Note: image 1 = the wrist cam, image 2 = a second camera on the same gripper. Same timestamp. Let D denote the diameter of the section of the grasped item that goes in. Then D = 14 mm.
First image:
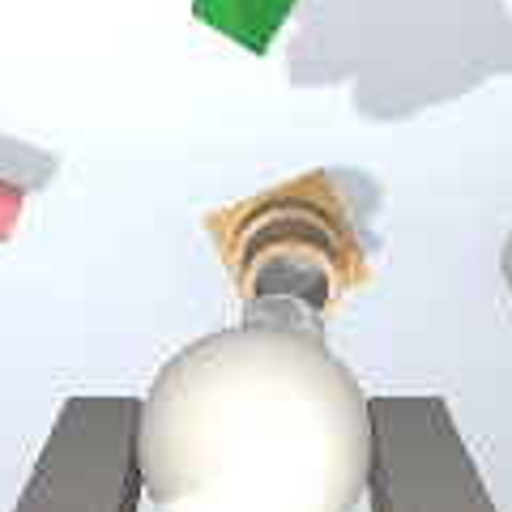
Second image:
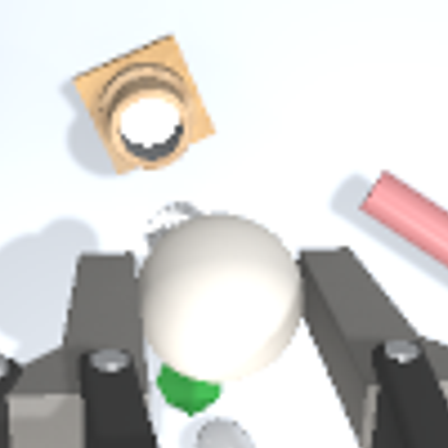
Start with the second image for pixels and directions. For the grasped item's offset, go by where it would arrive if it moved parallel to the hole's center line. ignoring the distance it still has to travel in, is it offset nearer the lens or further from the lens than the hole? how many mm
further from the lens, 10.4 mm

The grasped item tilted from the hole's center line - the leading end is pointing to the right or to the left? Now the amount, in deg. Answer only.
7.3° left

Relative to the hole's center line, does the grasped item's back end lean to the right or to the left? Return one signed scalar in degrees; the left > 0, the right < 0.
-7.3
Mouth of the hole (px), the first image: [291, 290]
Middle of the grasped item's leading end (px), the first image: [281, 334]
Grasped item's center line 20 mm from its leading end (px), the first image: [265, 399]
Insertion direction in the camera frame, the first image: [0.00, -0.41, 0.91]
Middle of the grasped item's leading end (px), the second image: [180, 234]
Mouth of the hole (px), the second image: [151, 130]
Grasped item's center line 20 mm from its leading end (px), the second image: [204, 273]
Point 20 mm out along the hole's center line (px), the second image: [156, 153]
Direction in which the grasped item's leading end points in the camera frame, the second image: [-0.13, -0.36, 0.93]
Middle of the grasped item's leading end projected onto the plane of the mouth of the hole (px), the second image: [165, 171]
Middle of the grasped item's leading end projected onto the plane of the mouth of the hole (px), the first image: [275, 240]

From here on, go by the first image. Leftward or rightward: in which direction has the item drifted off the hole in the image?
Leftward

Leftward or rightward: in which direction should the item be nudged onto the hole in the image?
Rightward
